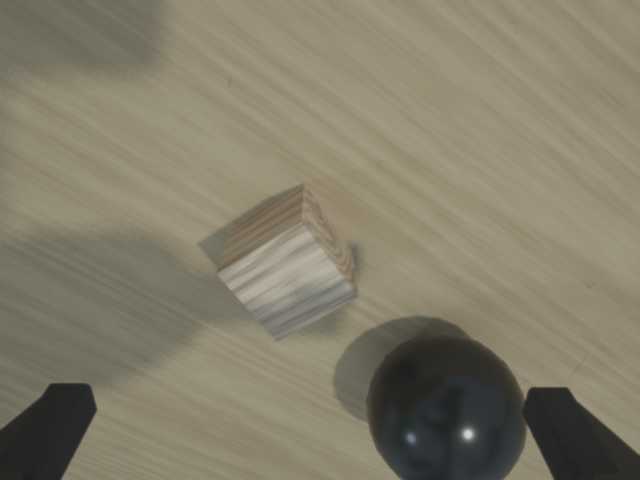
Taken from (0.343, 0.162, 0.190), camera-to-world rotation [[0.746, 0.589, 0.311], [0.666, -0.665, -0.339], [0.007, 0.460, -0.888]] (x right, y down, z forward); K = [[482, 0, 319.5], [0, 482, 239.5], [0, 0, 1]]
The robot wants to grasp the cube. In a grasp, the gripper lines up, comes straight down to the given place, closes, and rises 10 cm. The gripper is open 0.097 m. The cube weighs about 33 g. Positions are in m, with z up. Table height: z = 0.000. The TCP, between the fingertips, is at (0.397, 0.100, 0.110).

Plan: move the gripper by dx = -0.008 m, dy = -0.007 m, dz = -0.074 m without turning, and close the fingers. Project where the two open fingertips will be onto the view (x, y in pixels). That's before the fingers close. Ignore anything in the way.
(150, 242) and (418, 246)

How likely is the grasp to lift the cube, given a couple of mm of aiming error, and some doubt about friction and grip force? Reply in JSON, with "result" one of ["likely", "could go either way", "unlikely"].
{"result": "unlikely"}
